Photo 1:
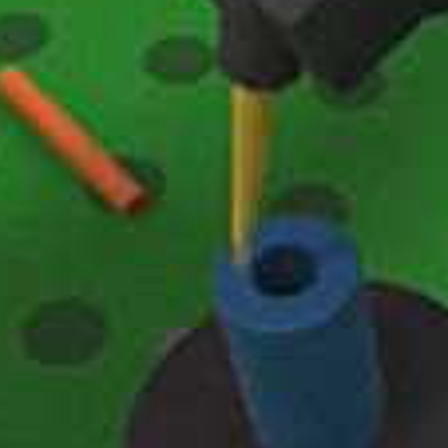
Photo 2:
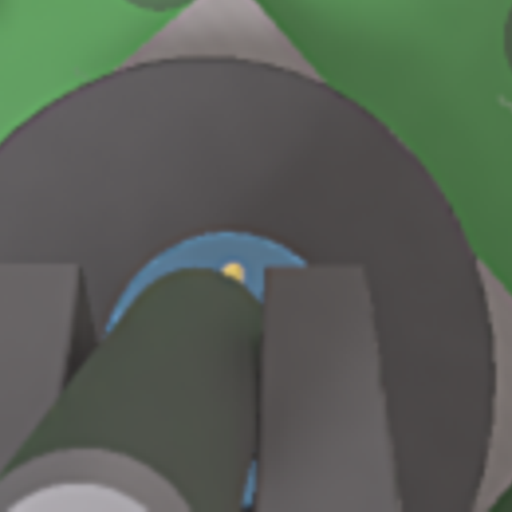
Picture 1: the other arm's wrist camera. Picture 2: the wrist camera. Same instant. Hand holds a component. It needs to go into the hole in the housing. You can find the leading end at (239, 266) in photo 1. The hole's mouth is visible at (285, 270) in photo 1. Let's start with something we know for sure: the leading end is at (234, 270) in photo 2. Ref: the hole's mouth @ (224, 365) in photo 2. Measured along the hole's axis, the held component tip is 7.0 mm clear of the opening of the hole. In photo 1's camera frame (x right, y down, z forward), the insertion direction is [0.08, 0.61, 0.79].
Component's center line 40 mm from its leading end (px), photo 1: (263, 24)
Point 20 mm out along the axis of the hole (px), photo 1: (262, 174)
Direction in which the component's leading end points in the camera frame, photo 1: [-0.16, 0.70, 0.70]
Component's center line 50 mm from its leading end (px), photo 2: (167, 412)
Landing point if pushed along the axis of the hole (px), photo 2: (232, 279)
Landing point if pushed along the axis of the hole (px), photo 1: (248, 298)

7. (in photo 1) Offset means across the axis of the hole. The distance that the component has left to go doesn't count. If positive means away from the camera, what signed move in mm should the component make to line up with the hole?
+3.4 mm

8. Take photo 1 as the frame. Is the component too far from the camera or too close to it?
Too close to the camera, by 3.4 mm.

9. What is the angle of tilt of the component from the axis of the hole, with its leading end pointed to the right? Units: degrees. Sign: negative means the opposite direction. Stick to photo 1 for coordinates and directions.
-15

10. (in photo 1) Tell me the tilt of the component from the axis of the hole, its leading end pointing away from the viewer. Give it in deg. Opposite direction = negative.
-3

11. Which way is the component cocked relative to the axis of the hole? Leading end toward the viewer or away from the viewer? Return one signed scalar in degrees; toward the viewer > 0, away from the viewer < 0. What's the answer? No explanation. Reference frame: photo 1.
3
